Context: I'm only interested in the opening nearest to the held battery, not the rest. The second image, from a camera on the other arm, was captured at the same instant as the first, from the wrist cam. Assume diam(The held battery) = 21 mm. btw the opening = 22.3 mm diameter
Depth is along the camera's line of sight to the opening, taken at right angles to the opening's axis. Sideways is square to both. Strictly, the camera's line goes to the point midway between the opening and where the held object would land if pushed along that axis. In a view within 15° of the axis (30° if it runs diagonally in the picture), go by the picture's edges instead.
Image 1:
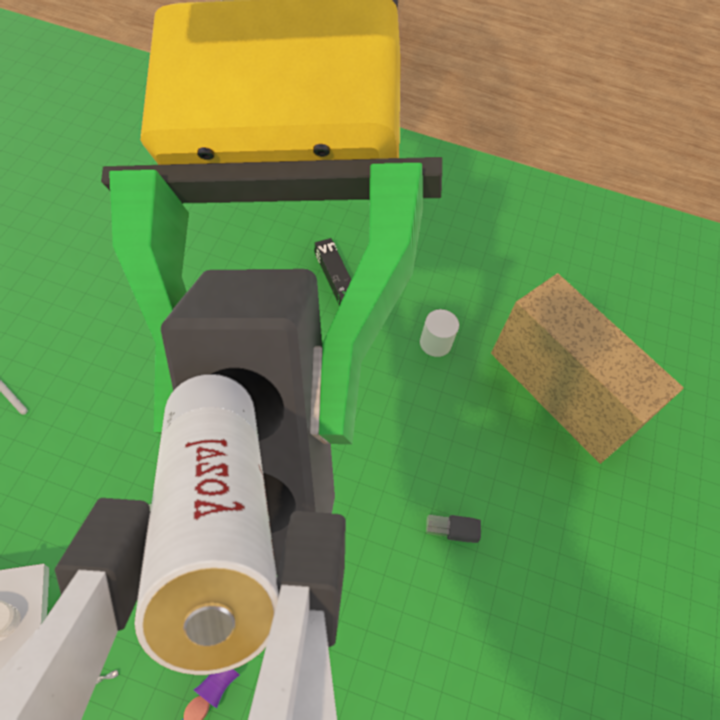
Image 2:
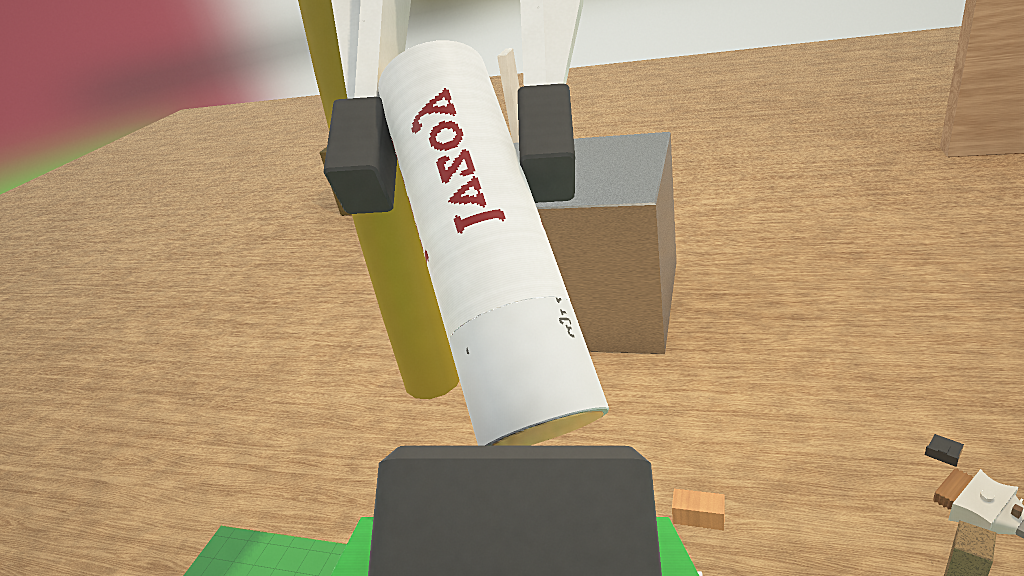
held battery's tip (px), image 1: (210, 414)
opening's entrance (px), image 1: (240, 406)
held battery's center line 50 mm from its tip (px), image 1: (209, 539)
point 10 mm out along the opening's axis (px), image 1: (230, 428)
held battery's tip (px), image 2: (545, 433)
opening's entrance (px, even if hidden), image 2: (509, 480)
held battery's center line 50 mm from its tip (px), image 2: (459, 165)
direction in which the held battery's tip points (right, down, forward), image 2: [0.30, 0.89, -0.35]
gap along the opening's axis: 7 mm
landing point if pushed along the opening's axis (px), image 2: (546, 477)
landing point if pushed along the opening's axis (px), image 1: (217, 399)
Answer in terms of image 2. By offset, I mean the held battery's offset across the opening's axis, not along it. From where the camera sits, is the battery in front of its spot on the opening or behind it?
in front
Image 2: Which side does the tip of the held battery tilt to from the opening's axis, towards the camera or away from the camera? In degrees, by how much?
away, 7 degrees
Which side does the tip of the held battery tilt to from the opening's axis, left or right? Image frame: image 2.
right
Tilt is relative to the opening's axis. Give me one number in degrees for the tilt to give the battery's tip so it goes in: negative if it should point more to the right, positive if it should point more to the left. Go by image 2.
+17°
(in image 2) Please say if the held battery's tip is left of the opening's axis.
no
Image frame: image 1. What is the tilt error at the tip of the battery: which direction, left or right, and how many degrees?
Left, 12°
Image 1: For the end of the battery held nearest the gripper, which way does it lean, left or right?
right
